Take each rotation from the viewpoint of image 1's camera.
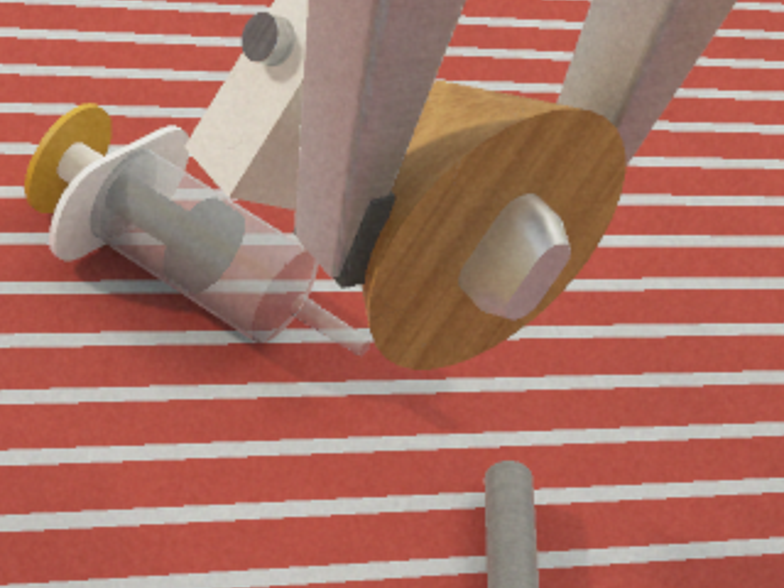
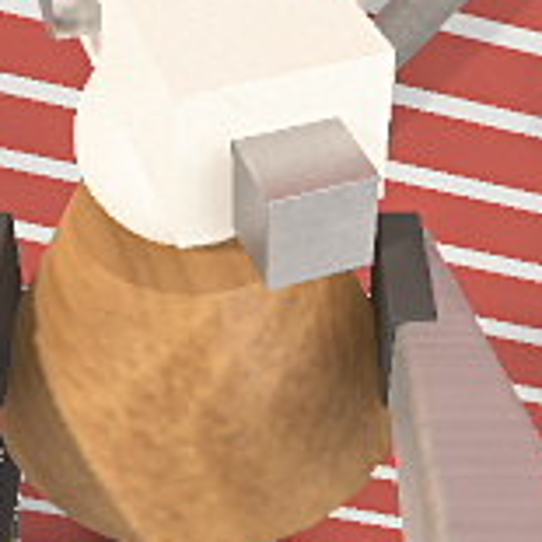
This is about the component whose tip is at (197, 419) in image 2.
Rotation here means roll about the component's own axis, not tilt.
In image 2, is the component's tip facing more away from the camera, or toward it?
away
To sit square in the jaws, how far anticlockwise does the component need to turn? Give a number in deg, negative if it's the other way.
20.0
